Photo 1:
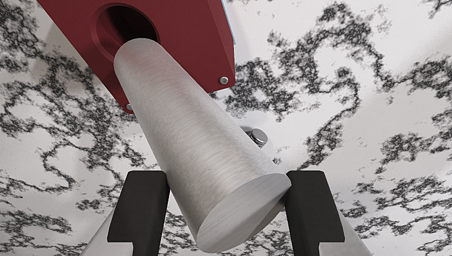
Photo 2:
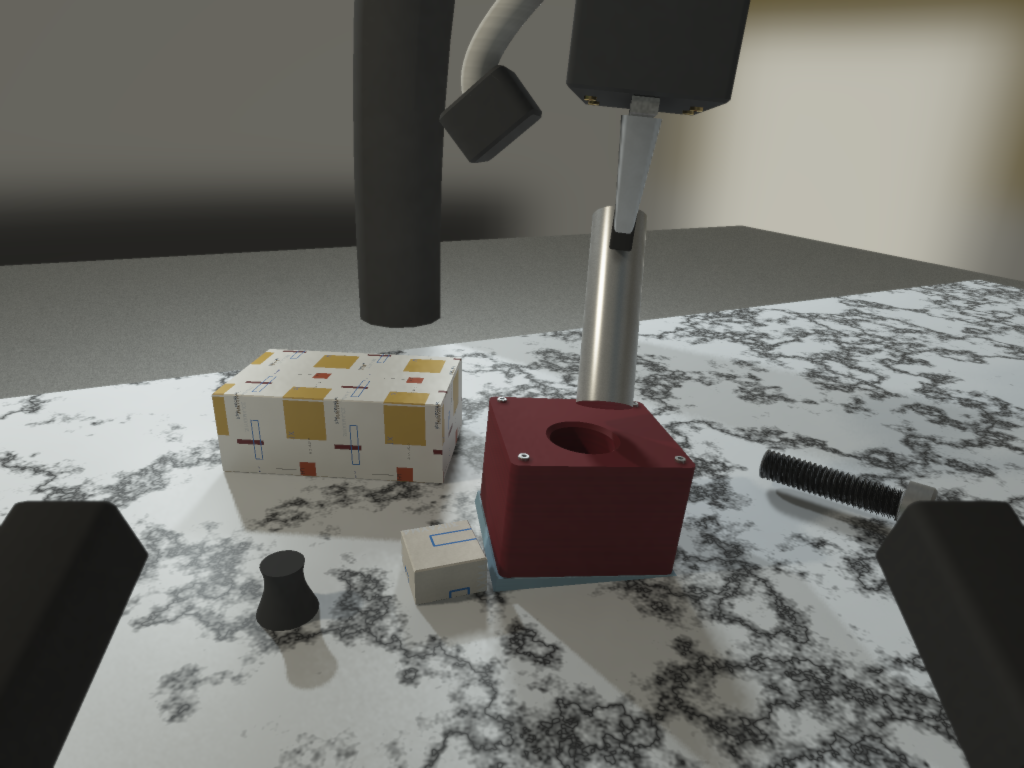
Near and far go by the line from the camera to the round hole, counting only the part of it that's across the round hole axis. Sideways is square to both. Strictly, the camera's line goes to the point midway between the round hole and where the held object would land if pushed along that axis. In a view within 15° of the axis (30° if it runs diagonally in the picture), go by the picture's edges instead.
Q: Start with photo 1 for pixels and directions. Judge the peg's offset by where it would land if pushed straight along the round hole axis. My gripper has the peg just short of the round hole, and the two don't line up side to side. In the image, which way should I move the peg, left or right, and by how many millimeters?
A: Left, 11.2 mm
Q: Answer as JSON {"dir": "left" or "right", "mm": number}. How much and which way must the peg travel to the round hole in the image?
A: {"dir": "left", "mm": 11.2}
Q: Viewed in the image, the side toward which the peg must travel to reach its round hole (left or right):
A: Left
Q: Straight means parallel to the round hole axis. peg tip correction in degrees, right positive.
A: 20.3
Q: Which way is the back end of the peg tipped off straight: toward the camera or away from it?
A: The back end is tipped toward the camera.
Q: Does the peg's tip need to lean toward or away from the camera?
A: It needs to lean toward the camera.
